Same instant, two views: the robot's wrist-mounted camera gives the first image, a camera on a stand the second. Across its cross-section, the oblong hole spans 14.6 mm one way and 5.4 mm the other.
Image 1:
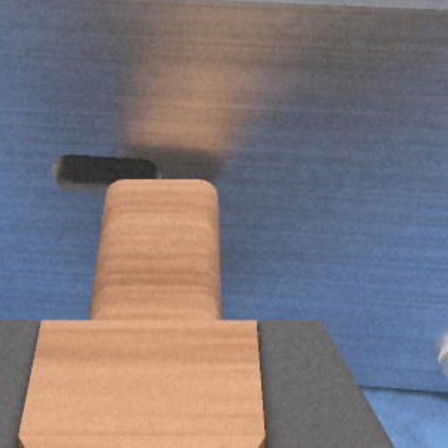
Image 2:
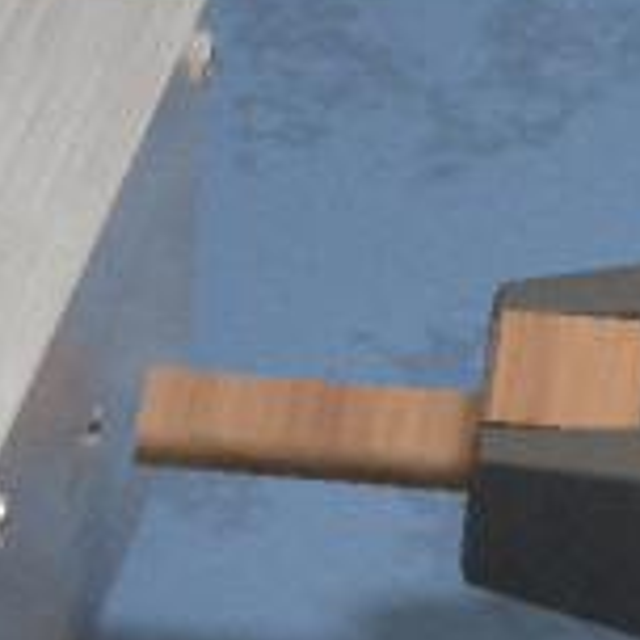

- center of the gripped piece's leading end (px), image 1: (161, 197)
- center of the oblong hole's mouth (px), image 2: (85, 451)
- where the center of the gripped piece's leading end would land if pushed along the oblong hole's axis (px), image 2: (103, 409)
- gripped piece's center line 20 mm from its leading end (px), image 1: (156, 298)
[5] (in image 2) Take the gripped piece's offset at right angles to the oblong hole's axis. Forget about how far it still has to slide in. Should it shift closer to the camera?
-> Yes
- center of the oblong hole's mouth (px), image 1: (106, 174)
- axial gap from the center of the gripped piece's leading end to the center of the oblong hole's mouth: 4.3 mm
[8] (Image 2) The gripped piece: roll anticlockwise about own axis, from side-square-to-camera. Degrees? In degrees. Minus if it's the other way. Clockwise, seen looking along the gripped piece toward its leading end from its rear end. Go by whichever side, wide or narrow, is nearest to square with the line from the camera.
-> 35
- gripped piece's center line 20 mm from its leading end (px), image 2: (330, 431)
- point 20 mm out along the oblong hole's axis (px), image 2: (271, 478)
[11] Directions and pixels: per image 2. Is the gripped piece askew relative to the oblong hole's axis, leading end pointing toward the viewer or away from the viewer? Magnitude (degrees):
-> 5° toward
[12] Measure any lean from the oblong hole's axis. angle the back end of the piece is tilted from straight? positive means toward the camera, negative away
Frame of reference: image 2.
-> -5°
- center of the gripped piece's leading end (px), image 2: (142, 415)
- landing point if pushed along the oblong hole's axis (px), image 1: (166, 179)
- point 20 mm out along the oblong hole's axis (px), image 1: (73, 268)
